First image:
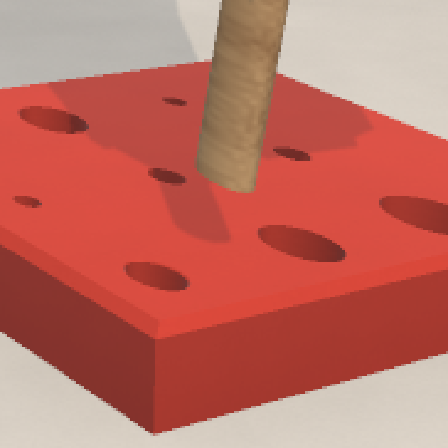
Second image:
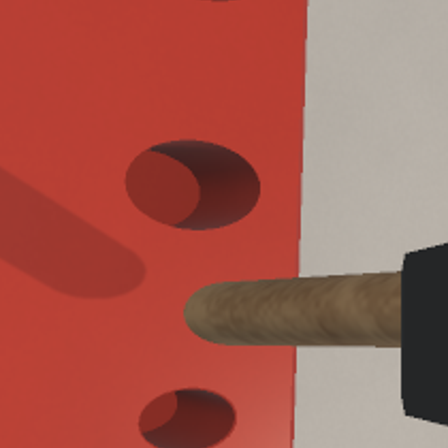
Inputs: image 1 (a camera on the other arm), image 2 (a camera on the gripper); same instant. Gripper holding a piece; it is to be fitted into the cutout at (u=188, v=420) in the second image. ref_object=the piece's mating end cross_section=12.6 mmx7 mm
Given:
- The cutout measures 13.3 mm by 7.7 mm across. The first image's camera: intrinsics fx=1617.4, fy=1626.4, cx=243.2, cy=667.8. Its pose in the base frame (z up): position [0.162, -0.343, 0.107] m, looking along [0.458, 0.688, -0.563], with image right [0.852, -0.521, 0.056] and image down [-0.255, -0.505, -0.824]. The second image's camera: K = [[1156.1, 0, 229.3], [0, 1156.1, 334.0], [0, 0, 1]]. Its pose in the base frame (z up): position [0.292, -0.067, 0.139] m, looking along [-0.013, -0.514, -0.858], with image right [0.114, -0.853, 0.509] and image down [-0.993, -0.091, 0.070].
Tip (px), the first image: (224, 176)
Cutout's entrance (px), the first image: (156, 274)
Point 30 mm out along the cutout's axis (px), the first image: (161, 70)
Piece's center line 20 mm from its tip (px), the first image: (247, 43)
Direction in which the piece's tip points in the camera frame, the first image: [-0.17, 0.79, 0.59]
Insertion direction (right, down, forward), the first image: [-0.06, 0.82, 0.56]
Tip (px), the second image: (230, 313)
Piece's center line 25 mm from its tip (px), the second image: (390, 309)
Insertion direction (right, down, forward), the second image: [-0.51, -0.07, 0.86]
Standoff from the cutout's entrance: 12 mm
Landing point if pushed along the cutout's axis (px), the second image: (177, 308)
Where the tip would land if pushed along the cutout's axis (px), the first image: (220, 255)
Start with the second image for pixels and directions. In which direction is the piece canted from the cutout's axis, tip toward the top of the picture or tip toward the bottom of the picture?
Down
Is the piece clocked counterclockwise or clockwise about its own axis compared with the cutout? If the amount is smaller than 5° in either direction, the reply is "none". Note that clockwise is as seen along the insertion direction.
none
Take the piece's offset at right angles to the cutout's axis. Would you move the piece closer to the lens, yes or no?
No
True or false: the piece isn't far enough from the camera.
True
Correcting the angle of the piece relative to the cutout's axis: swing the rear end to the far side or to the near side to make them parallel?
Near side
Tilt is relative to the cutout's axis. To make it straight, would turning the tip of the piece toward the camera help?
No
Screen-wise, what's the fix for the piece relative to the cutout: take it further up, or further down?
Take it further down on the screen.
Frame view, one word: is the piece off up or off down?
up
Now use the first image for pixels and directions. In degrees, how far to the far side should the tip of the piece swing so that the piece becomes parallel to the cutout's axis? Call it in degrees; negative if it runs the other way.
-3
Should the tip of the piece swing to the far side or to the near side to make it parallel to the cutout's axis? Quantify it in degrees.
Near side, 3°
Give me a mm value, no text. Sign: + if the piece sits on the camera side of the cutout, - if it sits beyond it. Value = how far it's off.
-10
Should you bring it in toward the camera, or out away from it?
In toward the camera
